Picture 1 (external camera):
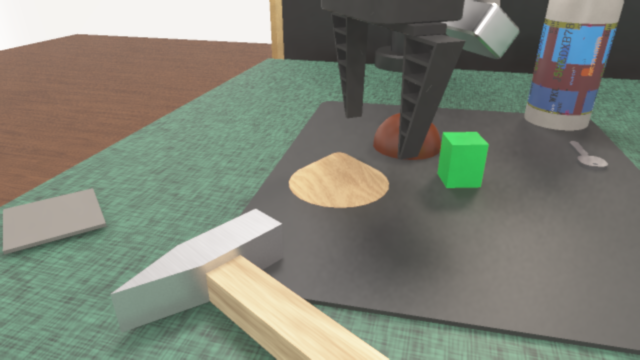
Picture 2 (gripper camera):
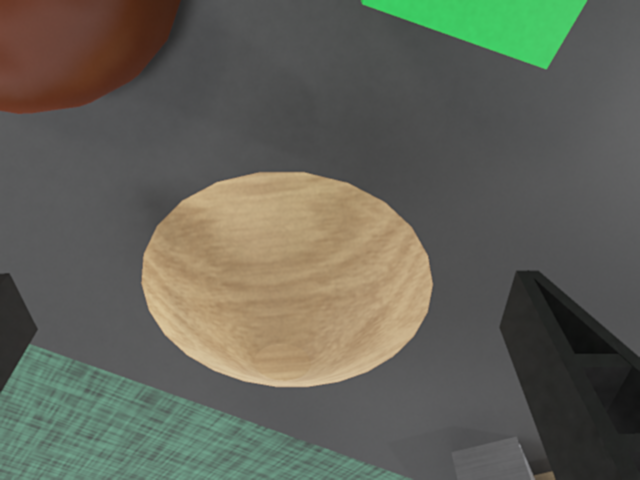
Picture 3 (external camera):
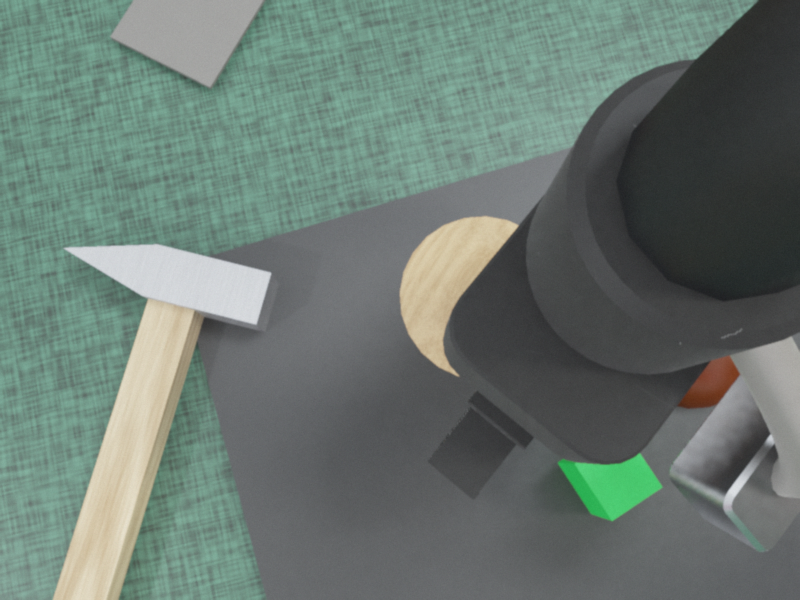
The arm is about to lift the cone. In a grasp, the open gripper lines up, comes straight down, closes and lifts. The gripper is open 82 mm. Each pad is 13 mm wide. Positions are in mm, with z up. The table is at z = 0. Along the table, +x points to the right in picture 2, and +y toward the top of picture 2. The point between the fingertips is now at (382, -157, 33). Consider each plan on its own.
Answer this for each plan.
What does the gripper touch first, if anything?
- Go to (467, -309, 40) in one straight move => Nothing
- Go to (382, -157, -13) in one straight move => The table
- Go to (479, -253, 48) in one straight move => Nothing
